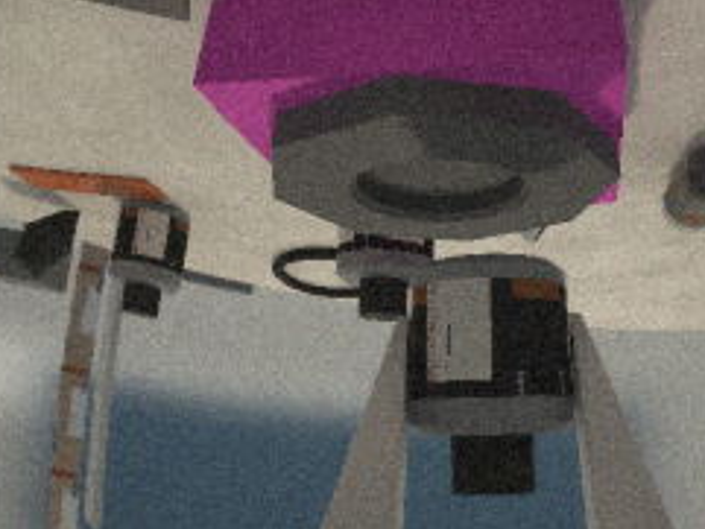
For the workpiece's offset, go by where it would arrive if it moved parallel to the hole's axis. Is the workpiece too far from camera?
No
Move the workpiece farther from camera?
Yes
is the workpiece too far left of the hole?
no
